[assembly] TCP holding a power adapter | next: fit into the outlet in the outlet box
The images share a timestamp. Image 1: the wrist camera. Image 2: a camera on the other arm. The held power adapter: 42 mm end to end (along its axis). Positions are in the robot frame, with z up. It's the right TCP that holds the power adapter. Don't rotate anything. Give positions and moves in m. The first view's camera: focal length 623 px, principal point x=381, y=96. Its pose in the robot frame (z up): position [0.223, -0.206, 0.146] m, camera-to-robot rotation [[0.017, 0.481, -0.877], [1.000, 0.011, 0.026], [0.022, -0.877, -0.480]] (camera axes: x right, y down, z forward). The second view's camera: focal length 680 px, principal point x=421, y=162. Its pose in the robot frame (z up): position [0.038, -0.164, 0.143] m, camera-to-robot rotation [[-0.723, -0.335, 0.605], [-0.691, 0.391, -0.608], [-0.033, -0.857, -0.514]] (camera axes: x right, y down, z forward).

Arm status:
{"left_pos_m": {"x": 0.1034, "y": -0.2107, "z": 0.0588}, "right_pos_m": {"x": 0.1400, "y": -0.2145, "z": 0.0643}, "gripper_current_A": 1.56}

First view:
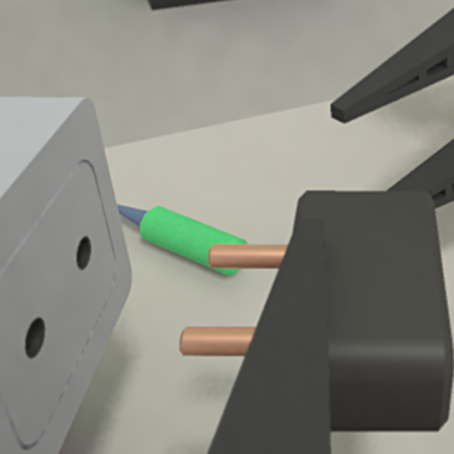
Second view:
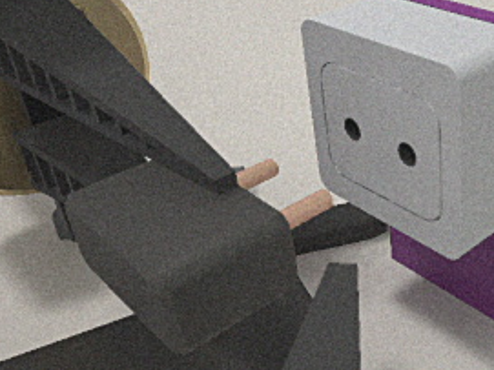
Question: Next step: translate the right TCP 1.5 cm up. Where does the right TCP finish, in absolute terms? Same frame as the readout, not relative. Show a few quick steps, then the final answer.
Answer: Now at {"x": 0.1400, "y": -0.2145, "z": 0.0643}
Move by {"x": 0.0000, "y": 0.0000, "z": 0.0150}
x: 0.1400 + 0.0000 = 0.1400
y: -0.2145 + 0.0000 = -0.2145
z: 0.0643 + 0.0150 = 0.0793
Answer: {"x": 0.1400, "y": -0.2145, "z": 0.0793}
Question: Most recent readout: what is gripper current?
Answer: 1.56 A
